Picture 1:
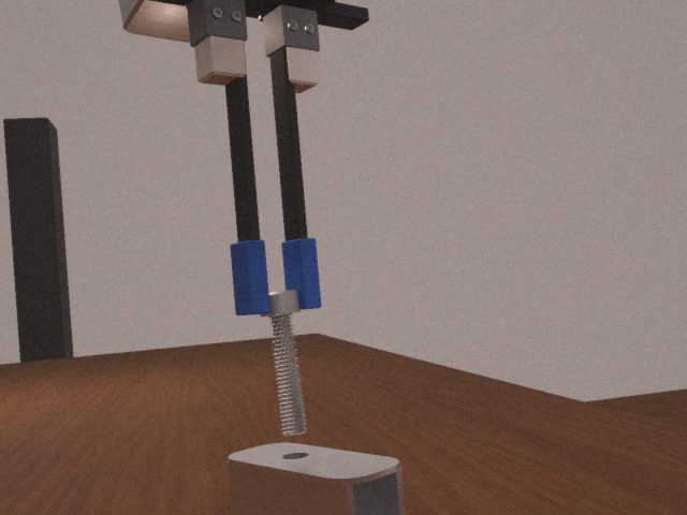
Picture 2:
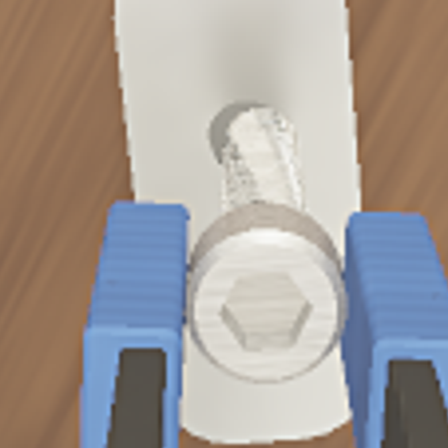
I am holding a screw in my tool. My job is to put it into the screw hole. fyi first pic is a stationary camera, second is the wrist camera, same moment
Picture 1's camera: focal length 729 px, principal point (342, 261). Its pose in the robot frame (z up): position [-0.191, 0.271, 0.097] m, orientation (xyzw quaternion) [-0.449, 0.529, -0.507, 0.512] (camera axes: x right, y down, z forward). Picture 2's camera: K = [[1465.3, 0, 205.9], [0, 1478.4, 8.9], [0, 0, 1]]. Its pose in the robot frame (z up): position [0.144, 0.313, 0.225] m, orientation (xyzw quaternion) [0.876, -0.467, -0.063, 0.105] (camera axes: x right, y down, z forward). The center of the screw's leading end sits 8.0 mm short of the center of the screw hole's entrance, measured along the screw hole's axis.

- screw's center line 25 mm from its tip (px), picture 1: (287, 368)
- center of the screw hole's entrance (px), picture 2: (245, 137)
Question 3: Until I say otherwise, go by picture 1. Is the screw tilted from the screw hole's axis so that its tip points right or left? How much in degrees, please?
2° right
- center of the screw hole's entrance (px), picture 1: (295, 455)
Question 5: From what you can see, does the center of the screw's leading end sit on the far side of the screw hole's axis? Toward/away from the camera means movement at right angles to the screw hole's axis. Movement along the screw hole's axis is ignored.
yes
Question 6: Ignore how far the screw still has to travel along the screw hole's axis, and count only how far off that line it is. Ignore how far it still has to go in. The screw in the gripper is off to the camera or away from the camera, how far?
Away from the camera, 3 mm.
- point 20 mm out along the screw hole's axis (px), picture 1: (291, 403)
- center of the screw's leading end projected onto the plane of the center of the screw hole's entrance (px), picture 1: (297, 454)
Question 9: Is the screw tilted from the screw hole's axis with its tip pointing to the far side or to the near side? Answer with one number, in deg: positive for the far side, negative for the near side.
-2
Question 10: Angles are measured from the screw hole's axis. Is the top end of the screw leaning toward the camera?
No
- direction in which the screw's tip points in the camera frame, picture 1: [0.13, 0.99, -0.06]
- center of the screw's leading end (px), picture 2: (262, 144)
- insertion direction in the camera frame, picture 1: [0.09, 1.00, -0.04]
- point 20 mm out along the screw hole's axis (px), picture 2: (247, 190)
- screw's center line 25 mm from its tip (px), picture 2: (263, 206)
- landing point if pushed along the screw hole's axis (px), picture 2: (260, 124)
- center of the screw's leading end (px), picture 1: (295, 433)
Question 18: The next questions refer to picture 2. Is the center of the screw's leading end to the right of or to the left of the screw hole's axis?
right
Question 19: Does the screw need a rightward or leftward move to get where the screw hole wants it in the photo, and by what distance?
Leftward, 2 mm
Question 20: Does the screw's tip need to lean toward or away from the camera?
It needs to lean toward the camera.
